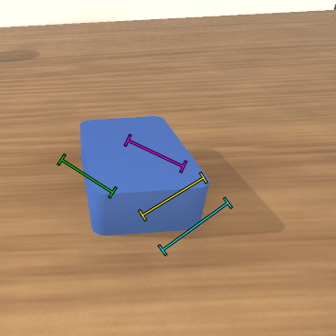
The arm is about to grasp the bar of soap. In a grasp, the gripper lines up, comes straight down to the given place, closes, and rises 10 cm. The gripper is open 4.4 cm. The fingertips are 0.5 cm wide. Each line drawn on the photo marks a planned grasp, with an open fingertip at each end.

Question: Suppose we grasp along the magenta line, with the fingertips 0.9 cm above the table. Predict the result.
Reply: A finger hits the bar of soap on the way in.
